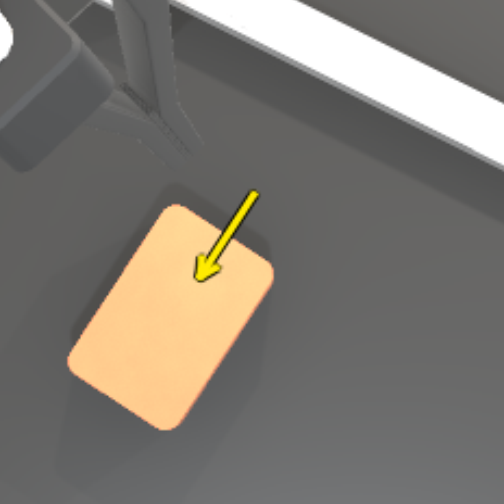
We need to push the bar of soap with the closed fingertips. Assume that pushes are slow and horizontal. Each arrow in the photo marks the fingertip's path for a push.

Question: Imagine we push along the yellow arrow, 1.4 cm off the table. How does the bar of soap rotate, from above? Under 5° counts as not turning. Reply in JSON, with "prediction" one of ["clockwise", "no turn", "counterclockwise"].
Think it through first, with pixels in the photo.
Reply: The push goes from (254, 194) to (199, 277).
In the photo, it goes mostly down.
The center of mass is at (172, 318).
The push's line passes through the center of mass.
Pushing down, through the center of mass, slides it with almost no turn.
Answer: {"prediction": "no turn"}
